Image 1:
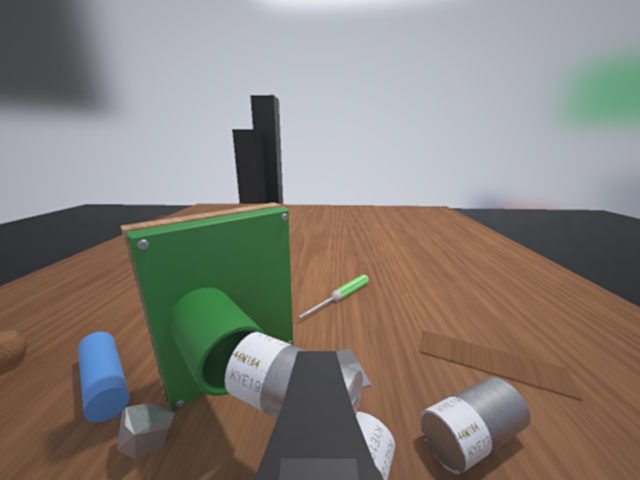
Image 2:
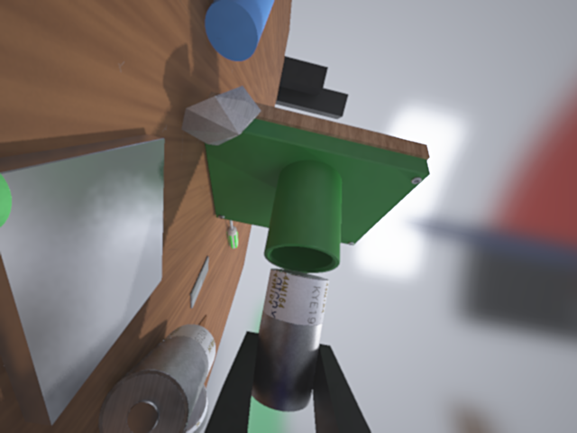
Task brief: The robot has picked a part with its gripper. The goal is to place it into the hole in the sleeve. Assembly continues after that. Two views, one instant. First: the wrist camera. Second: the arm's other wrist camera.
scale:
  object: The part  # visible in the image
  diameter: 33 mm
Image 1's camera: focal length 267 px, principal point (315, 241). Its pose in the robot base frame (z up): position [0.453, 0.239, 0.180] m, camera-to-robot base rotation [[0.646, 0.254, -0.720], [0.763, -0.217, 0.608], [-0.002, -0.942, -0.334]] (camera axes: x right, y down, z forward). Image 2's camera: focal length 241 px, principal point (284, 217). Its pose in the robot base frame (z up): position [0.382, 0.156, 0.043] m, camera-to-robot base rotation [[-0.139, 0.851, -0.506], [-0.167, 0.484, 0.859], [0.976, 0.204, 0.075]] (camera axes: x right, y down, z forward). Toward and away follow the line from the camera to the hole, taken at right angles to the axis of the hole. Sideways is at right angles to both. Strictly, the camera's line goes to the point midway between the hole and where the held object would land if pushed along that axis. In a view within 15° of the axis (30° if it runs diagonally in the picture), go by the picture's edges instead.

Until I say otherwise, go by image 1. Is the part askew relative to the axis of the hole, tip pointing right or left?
Left

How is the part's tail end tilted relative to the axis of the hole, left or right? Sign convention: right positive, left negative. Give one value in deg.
21

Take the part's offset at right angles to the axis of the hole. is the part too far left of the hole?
no

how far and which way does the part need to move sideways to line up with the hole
4 mm left
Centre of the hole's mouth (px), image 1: (235, 361)
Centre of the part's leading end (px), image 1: (247, 362)
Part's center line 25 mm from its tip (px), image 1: (285, 379)
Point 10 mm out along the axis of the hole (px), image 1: (243, 371)
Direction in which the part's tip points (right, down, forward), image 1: [-0.89, -0.15, 0.44]
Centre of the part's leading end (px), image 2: (299, 273)
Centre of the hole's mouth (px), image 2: (301, 260)
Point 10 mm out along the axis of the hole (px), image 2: (299, 278)
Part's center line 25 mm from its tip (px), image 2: (291, 319)
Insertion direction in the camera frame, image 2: [0.14, -0.85, 0.51]
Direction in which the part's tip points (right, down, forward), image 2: [0.18, -0.97, 0.15]
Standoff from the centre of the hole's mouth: 6 mm
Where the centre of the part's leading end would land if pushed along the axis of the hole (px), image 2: (300, 263)
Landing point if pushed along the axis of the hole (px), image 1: (242, 356)
